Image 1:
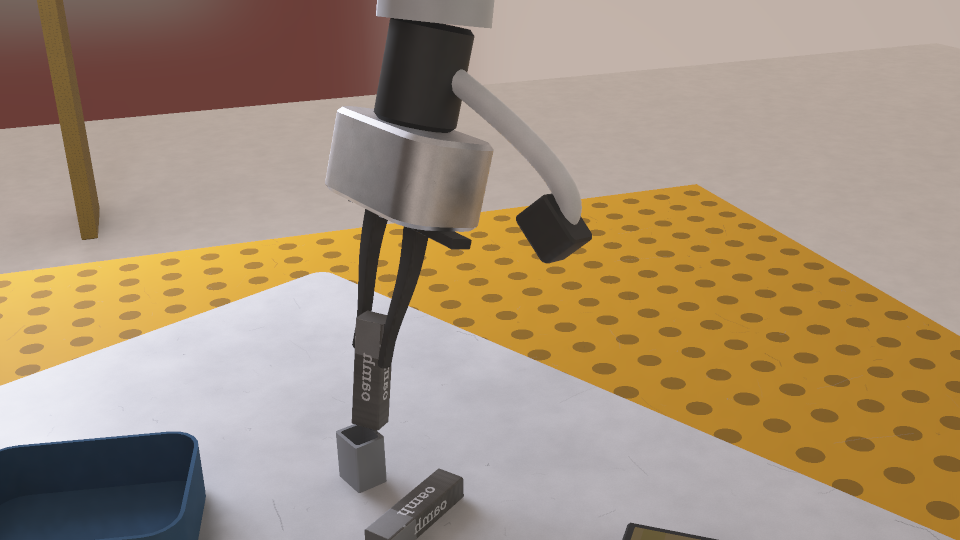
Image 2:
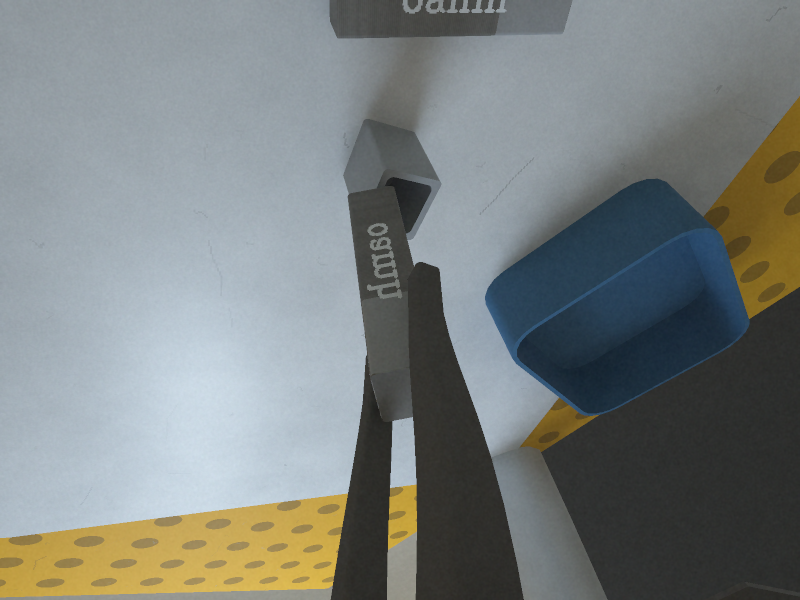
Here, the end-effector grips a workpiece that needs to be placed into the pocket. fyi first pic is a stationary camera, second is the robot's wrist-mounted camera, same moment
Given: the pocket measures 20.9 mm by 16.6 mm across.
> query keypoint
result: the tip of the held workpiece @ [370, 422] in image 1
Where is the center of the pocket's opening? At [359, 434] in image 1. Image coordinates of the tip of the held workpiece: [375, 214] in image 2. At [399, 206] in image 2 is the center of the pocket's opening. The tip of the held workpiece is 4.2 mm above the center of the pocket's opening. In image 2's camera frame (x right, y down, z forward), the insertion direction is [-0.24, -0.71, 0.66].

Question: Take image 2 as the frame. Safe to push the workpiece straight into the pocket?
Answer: Not yet. Tilt the workpiece's back end 5 degrees right and 5 degrees farther from the camera, pivoting on its tip. Turn it 30 degrees clockwise, as seen from its back end. Move the workpiece 8.6 mm right and 4.2 mm farther from the camera. Then push it straight in.
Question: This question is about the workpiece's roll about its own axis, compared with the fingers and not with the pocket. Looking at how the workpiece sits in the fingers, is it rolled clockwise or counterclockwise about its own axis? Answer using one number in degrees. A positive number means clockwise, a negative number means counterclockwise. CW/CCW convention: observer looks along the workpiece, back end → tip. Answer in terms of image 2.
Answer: -30
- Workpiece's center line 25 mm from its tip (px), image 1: [371, 387]
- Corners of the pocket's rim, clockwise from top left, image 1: [339, 431], [362, 423], [379, 436], [356, 445]
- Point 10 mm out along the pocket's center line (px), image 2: [407, 224]
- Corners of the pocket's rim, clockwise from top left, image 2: [389, 175], [433, 186], [409, 234], [366, 226]
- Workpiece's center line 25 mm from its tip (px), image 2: [384, 262]
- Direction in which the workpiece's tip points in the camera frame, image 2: [-0.14, -0.69, 0.71]
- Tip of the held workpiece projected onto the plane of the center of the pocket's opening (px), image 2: [372, 206]
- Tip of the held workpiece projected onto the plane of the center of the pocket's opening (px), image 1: [370, 428]
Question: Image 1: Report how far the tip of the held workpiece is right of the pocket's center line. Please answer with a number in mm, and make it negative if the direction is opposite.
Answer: 7.1
